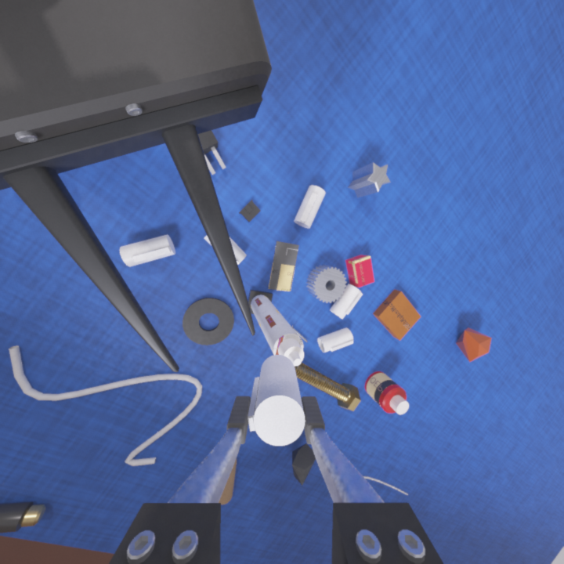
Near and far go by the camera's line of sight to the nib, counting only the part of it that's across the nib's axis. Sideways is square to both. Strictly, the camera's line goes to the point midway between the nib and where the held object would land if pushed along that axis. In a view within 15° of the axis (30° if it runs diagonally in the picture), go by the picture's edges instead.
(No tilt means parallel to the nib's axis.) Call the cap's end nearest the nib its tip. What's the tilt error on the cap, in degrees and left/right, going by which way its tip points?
9° right
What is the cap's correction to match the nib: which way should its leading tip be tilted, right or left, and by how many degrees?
Left, 9 degrees
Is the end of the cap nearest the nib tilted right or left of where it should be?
right
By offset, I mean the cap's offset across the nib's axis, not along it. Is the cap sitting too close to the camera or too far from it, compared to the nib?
Too close
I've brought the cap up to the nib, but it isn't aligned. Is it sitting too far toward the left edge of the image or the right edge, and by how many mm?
The left edge, 13.0 mm
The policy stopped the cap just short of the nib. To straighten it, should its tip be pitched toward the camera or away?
Its tip should be pitched toward the camera.
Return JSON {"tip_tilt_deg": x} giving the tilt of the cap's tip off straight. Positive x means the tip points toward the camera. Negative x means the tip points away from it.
{"tip_tilt_deg": -15}
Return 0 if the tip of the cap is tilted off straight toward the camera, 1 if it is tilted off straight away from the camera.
1
